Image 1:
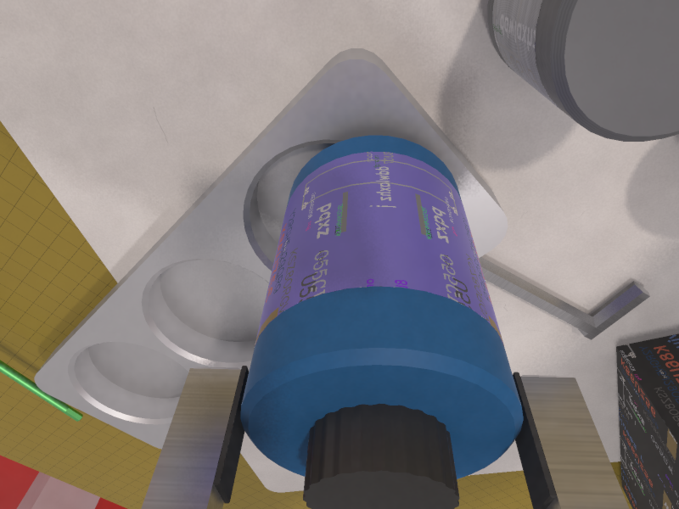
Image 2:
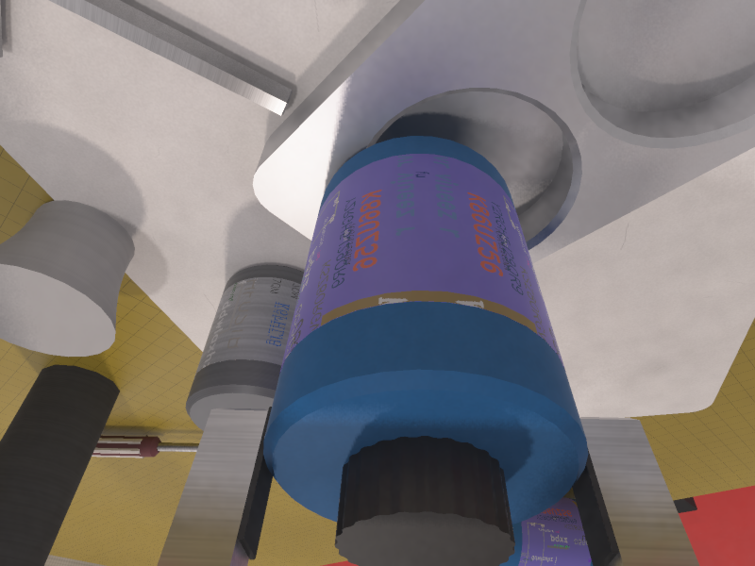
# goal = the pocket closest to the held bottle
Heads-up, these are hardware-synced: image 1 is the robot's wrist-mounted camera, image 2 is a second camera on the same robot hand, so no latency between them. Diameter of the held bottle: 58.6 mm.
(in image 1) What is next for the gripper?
Swing the held bottle's back end 6° to the near side, pivoting on its leading end. Shift the held bottle 14.3 mm left and 9.0 mm to the far side. Then slide it straight in.
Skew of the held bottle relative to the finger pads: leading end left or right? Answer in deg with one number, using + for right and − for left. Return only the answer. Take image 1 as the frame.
0
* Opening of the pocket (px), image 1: (332, 226)
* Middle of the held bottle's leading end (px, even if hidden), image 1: (372, 210)
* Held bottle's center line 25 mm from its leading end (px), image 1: (374, 258)
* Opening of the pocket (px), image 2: (465, 194)
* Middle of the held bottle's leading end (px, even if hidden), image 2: (415, 223)
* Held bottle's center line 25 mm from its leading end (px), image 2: (416, 276)
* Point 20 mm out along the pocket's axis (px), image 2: (470, 240)
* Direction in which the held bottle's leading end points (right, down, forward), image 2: [0.04, -0.67, 0.74]
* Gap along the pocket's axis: 3.2 mm
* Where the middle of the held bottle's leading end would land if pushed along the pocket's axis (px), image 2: (414, 216)
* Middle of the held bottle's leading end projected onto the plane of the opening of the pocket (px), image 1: (372, 205)
